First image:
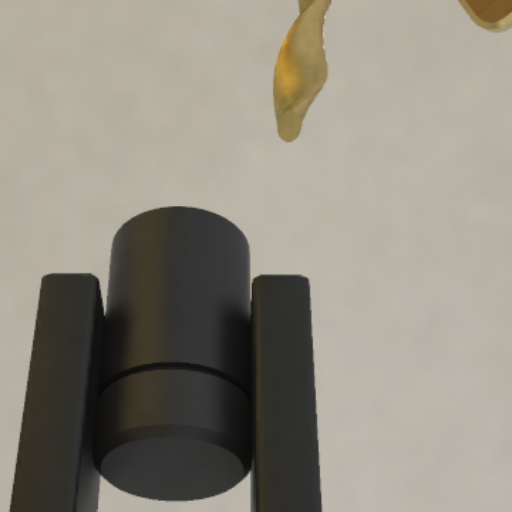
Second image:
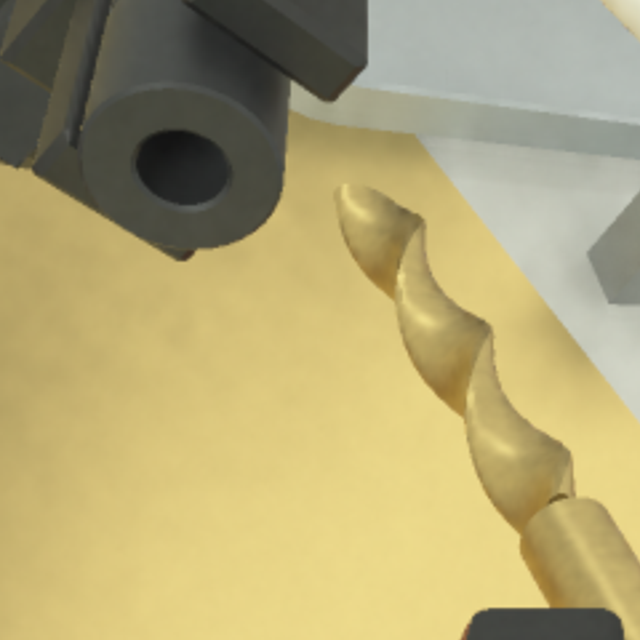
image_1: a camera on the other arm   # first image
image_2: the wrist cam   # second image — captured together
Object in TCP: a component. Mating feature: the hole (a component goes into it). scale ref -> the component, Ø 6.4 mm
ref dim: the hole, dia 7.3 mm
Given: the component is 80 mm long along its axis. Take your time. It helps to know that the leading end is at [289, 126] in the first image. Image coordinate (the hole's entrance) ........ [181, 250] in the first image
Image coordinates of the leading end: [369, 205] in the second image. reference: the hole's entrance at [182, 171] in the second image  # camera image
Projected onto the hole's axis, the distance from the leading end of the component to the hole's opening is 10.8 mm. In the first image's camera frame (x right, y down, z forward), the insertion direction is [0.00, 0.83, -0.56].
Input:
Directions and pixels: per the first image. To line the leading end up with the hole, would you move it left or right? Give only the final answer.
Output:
Left
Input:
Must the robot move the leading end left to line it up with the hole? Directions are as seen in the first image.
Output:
Yes
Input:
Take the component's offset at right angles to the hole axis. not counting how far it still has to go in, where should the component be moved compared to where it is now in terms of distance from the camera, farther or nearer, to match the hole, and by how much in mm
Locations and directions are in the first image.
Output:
farther, 9.5 mm
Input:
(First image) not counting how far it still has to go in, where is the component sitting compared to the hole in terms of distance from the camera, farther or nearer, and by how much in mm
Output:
nearer, 9.5 mm
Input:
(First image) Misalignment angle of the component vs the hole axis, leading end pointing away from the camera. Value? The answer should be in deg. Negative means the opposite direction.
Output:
+12
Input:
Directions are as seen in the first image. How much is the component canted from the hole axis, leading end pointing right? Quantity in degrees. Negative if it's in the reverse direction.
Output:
-12
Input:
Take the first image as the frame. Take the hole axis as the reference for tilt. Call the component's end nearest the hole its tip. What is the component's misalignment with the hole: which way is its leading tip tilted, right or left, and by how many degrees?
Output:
Left, 12 degrees
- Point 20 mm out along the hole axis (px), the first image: [185, 131]
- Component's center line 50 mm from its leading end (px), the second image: [595, 584]
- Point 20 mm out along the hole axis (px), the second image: [162, 305]
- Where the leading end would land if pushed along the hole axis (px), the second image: [369, 138]
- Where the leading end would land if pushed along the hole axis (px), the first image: [292, 195]
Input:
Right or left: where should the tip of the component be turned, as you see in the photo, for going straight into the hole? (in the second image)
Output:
right
